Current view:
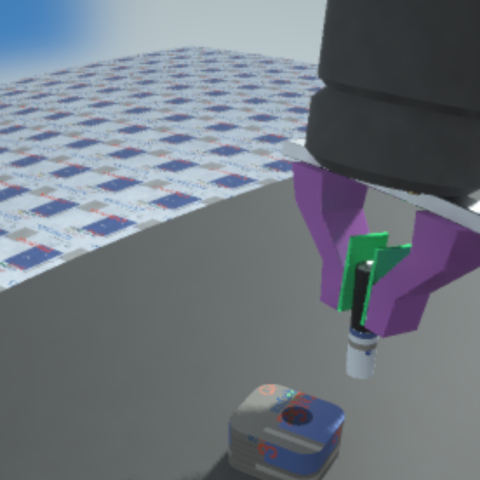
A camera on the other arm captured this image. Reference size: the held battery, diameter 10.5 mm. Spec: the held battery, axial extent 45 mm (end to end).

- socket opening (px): x=297, y=415
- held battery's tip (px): x=359, y=372
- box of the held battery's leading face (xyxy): [346, 365, 372, 379]
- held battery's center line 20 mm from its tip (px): x=364, y=326
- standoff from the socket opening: 3.8 mm
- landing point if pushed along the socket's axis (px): x=358, y=380

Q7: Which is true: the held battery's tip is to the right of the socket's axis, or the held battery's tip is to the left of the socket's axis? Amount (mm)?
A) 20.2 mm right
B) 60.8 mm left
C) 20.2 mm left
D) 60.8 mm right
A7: A

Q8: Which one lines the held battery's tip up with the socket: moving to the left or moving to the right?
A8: left

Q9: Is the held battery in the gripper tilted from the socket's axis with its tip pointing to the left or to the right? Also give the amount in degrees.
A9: 2 degrees right

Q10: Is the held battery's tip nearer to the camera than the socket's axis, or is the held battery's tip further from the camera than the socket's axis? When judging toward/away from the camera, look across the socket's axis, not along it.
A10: further
